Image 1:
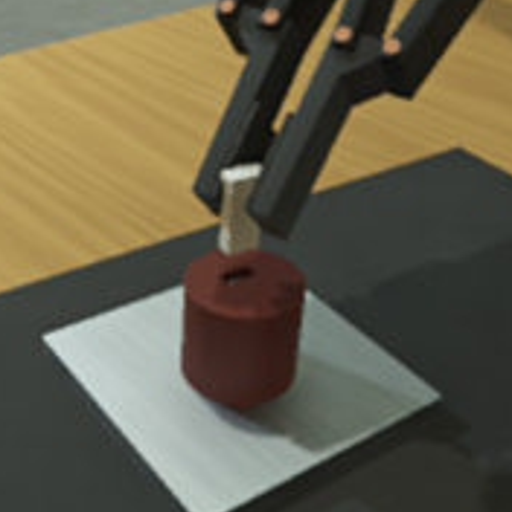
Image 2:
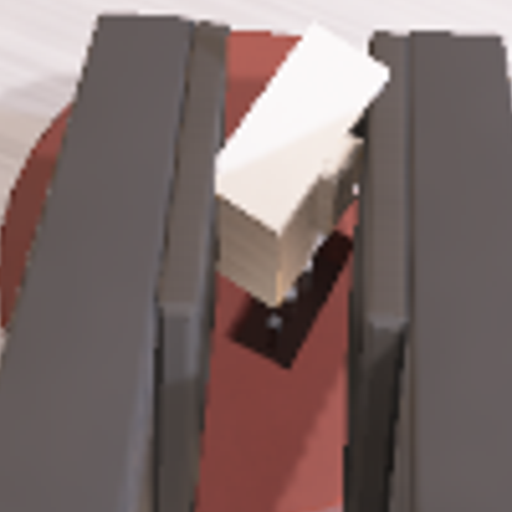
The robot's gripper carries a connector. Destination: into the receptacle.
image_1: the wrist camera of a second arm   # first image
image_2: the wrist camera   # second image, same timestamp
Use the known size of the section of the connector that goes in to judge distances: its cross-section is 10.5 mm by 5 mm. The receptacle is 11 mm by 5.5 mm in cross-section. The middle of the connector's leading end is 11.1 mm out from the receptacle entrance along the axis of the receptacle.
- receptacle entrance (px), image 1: x=237, y=274
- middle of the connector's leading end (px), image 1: x=238, y=247
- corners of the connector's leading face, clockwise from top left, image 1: x=219, y=247, x=249, y=239, x=258, y=247, x=227, y=255
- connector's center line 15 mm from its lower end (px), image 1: x=242, y=204
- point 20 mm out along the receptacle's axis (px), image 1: x=242, y=219
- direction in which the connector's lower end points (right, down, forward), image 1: [-0.06, 0.86, 0.50]
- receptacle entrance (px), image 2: x=290, y=288
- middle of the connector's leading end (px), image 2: x=287, y=229
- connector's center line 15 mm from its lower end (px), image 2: x=291, y=173
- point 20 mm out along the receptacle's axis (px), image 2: x=295, y=222
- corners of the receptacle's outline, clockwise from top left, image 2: x=292, y=207, x=358, y=241, x=289, y=370, x=222, y=336
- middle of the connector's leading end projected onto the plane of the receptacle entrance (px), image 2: x=285, y=266
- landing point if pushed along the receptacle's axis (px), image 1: x=236, y=278
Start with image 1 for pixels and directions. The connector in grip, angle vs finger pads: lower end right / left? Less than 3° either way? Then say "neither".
neither
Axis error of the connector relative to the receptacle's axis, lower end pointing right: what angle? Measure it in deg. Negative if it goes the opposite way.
0.1
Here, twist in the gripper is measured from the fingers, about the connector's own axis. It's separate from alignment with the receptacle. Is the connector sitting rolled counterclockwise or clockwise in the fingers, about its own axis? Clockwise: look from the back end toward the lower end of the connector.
clockwise
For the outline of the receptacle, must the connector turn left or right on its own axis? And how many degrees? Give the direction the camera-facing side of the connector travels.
6.3° right
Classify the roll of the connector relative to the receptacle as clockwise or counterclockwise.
clockwise
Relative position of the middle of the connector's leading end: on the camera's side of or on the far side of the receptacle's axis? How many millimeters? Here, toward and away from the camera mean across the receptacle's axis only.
2 mm to the camera's side
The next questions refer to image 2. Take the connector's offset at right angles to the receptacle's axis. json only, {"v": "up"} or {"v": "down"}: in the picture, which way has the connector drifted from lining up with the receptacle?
{"v": "up"}
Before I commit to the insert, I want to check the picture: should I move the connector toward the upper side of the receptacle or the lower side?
Move it toward the lower side in the picture.
